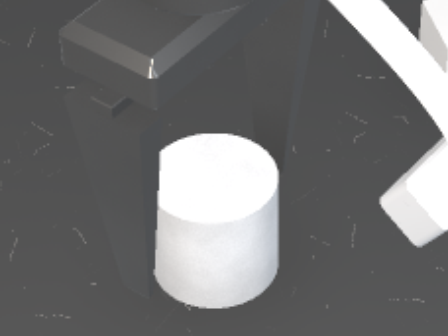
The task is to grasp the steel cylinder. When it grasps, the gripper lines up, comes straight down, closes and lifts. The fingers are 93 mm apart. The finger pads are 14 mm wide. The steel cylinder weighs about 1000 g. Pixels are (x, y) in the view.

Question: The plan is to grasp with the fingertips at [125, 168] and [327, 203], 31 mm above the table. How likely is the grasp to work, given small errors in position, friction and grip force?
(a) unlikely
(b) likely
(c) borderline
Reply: c
